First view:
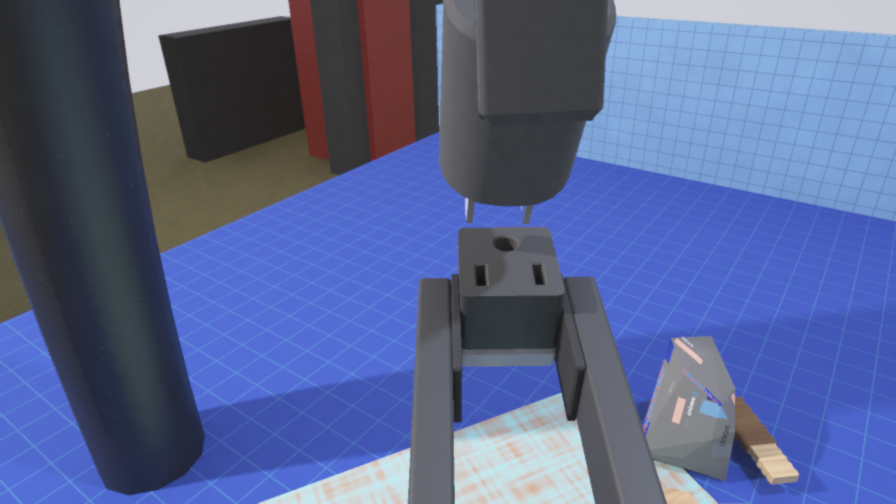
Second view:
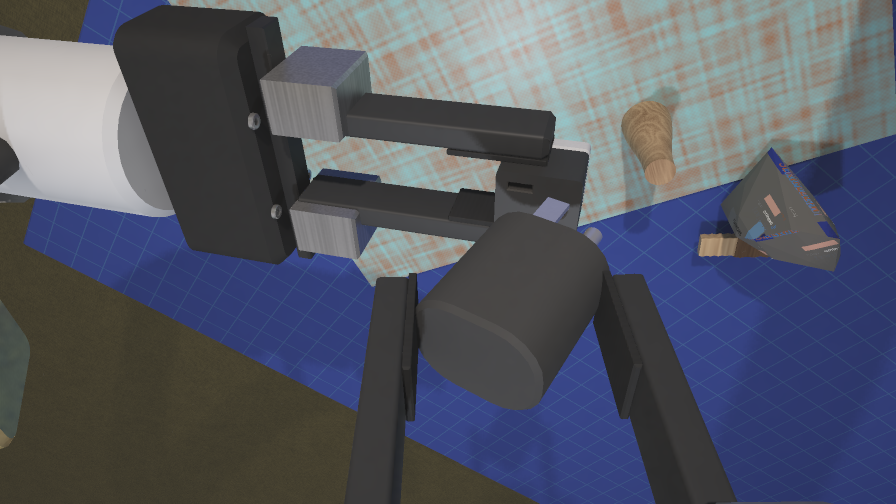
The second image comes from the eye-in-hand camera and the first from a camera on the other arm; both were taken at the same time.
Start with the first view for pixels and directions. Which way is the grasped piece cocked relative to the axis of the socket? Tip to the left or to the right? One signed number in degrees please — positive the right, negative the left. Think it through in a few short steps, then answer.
Tip at (495, 196)
20 mm back along its center line: (505, 133)
If it were straight, that would be at (499, 117)
The difference has a component of 7.1 px to the right
At about 4.81 px/mm, that's 7.1 / 4.81 = 1.5 mm
Its tail end leans asin(1.5 / 20) = 4° that way, so its tip points to the left
Final answer: -4
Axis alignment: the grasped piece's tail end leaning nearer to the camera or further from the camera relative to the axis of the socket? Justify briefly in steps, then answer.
If it were straight, the grasped piece would be seen about 57° from end-on
It's seen about 40° from end-on
Its tail end leans 57 - 40 = 17° nearer to the camera, so its tip points further from the camera
Final answer: Nearer
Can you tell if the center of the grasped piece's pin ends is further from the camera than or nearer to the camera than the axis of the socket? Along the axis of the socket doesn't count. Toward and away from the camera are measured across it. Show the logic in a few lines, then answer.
The first view: tip at (495, 196), socket at (508, 259)
The second view: tip at (574, 226), socket at (536, 208)
Let g be the gap along the axis, d the offset away from the first view's camera, and s the offset to the right in the first view
s ≈ -3.7 mm
In the first view it looks 14.3 mm out along the axis: 0.78 g + 0.63 d + 0.01 s = 14.3
In the second view it looks 11.3 mm across the axis (right is positive): 1.0 d + 0.06 s = 11.3
Solving: g = 9.1 mm, d = 11.5 mm
Final answer: Further
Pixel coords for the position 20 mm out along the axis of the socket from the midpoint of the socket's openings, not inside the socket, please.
(513, 183)
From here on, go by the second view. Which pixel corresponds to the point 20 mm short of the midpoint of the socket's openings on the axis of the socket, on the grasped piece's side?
(523, 250)
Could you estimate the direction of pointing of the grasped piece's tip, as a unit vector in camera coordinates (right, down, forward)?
[0.55, -0.57, 0.61]
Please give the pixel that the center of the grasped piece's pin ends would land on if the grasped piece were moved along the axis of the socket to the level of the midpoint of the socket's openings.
(578, 207)
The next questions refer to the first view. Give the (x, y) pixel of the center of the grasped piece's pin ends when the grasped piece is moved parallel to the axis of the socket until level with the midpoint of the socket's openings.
(494, 228)
